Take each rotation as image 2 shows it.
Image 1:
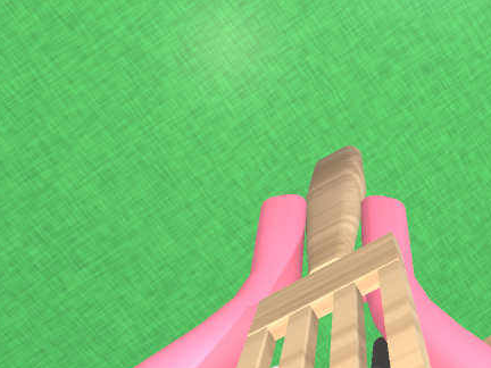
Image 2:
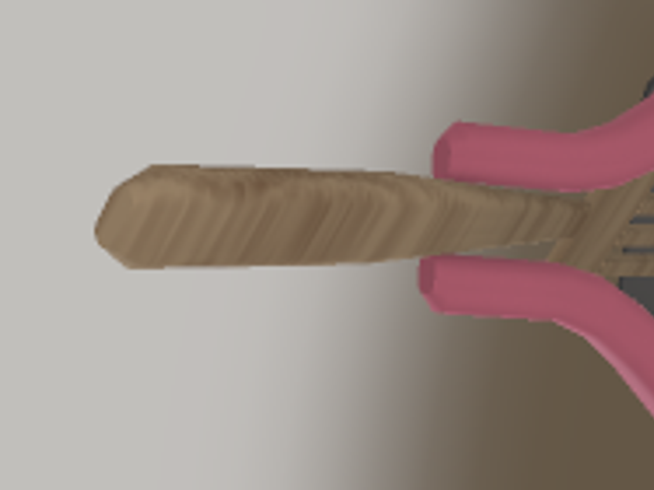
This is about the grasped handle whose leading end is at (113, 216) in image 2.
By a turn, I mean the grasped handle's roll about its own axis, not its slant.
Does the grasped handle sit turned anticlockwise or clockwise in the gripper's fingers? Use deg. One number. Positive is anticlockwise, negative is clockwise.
-30

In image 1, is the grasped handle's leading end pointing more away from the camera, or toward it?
away

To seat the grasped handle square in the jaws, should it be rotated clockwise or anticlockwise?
anticlockwise
